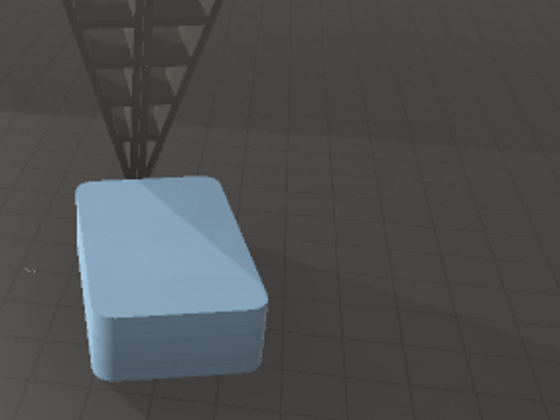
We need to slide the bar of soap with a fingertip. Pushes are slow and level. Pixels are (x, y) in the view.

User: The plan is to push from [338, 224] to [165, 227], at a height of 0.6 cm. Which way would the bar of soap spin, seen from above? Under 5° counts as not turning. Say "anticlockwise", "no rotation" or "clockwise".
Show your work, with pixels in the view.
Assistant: In the view, it goes mostly left.
The center of mass is at [161, 268]. Projected to the push's height, it's at [161, 283].
The push's line passes above the center of mass.
Pushing left, above the center of mass, turns it counterclockwise.
Answer: anticlockwise
